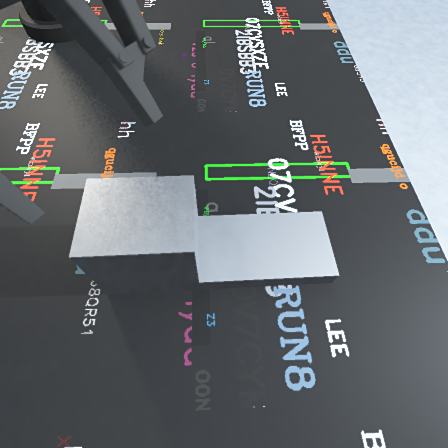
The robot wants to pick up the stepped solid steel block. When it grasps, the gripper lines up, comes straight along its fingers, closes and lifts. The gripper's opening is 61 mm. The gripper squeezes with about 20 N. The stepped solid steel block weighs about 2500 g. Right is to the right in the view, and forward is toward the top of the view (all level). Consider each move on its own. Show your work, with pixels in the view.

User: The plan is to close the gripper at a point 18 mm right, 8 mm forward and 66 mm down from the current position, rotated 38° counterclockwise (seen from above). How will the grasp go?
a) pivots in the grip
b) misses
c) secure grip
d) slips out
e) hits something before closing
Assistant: Open fingertips: [168, 188] and [163, 271]
Their height above the table: 47 mm
Way in: clear.
The fingers overlap it by 27 mm from their tips.
Width at the pads: 53 mm
Once gripped, the pads press on it head-on.
Weight: about 2500 g
Center of mass: [180, 241]
That's more twist than the pads can resist.
Answer: a

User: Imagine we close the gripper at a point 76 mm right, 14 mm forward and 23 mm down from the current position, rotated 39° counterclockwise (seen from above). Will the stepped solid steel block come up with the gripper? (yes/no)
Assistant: Open fingertips: [258, 134] and [276, 224]
Their height above the table: 90 mm
Way in: clear.
Between the pads: nothing. They close 42 mm to the side of it.
Answer: no
